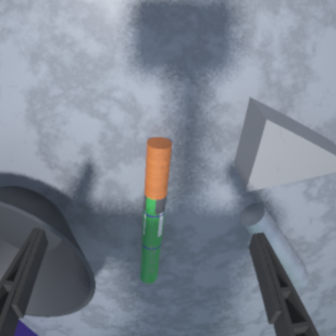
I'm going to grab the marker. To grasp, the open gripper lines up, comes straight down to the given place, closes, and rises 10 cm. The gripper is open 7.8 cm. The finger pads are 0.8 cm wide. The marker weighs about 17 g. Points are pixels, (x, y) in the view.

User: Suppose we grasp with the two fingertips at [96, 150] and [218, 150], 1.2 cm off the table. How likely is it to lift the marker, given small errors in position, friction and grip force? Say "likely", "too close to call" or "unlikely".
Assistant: too close to call
